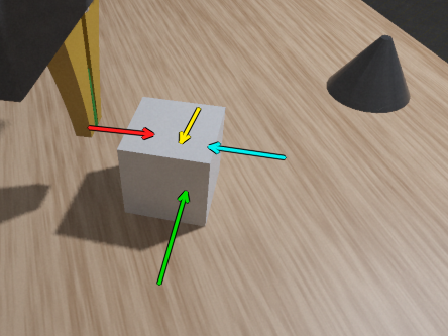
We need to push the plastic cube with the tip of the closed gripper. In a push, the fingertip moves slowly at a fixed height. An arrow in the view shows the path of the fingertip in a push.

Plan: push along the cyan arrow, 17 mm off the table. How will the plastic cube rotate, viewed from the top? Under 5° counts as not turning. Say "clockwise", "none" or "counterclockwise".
counterclockwise
